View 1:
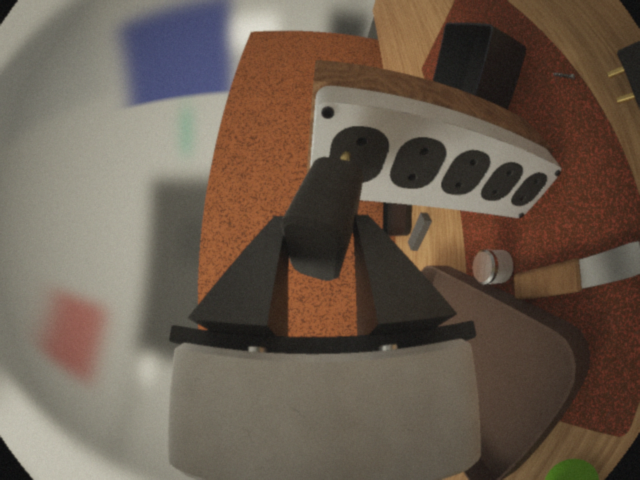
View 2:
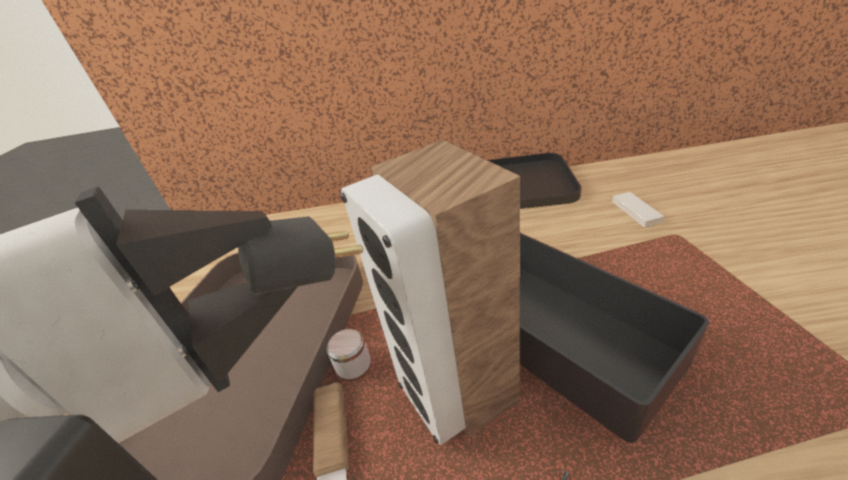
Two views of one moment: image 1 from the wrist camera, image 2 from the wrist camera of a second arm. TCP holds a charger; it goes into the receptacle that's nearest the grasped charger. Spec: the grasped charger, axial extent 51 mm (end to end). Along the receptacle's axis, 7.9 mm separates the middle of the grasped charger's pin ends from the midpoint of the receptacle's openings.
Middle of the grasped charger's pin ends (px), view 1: (345, 170)
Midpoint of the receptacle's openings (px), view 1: (358, 157)
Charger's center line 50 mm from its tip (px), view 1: (312, 254)
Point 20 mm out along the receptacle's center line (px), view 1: (362, 183)
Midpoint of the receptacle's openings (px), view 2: (374, 248)
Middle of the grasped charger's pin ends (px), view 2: (354, 241)
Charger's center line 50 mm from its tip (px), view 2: (245, 257)
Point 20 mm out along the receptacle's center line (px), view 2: (337, 265)
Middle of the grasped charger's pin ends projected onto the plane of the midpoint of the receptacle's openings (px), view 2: (368, 235)
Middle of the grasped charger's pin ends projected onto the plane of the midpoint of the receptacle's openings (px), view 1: (344, 160)
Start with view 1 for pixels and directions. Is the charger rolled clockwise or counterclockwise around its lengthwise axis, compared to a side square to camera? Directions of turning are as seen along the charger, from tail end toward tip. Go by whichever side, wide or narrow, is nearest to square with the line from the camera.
Counterclockwise
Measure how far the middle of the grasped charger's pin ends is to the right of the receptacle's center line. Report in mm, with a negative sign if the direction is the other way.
-7
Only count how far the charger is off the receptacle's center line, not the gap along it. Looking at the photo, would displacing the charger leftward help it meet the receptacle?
No
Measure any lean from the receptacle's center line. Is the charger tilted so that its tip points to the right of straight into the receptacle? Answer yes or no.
yes
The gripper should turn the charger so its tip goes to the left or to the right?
So the tip goes to the left.
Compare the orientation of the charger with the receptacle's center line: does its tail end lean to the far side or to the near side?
Near side
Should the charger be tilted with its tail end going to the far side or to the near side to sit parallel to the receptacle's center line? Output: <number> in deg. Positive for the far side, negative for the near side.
4
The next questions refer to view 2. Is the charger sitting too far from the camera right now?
No
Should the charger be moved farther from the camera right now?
Yes
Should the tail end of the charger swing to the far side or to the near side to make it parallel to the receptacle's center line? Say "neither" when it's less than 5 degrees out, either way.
Far side
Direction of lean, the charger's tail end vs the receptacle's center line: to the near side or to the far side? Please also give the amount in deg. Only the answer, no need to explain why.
Near side, 10 degrees
